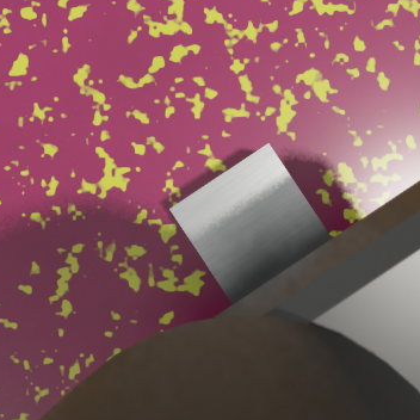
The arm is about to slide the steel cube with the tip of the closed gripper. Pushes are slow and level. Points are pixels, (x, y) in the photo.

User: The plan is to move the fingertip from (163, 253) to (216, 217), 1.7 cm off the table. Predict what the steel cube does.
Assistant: It slides, and turns clockwise by about 10° (seen from above).
